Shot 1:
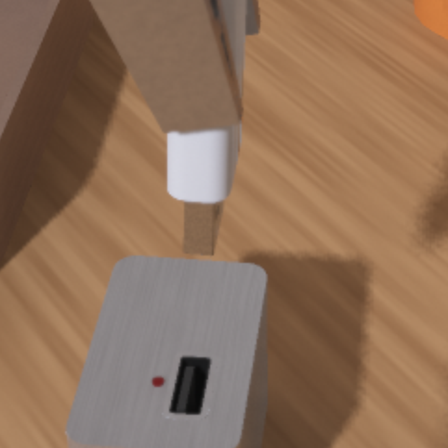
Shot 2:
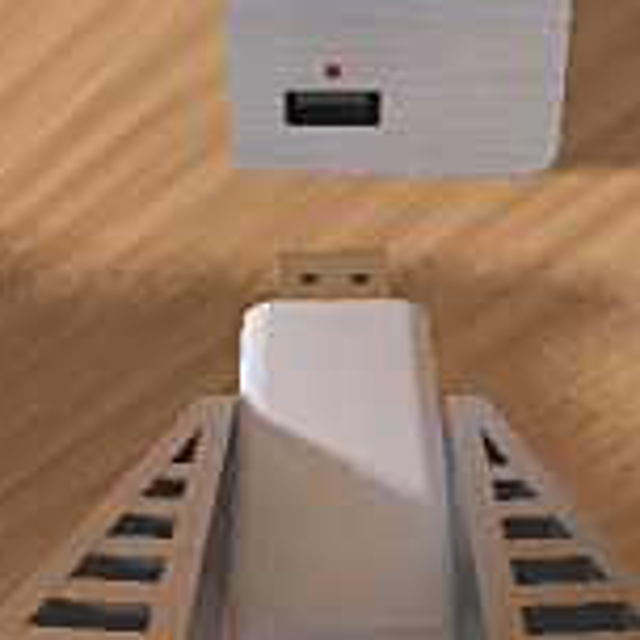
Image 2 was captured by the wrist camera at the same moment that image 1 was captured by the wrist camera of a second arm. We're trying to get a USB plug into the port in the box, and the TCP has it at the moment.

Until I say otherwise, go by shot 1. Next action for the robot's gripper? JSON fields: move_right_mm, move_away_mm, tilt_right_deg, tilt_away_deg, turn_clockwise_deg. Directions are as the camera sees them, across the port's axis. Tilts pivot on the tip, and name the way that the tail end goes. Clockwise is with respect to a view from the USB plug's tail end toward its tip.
{"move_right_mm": -3.1, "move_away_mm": 0.0, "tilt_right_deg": -2, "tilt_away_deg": -1, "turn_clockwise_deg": 1}

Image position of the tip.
(204, 230)

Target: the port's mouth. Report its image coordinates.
(190, 385)

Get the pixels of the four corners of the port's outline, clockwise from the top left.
(181, 355), (211, 358), (200, 415), (168, 413)

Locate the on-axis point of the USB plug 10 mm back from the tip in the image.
(205, 176)

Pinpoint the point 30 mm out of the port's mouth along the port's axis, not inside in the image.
(184, 245)

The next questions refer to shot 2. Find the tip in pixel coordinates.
(333, 265)

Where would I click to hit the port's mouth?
(332, 108)

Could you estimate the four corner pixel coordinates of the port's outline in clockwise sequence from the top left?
(284, 90), (381, 90), (380, 125), (284, 125)

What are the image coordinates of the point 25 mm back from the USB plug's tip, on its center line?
(338, 418)

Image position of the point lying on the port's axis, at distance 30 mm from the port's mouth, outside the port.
(329, 228)

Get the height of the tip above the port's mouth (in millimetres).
32.8 mm

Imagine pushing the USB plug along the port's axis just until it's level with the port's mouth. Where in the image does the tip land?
(336, 128)

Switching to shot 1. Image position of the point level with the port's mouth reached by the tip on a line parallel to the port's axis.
(209, 383)
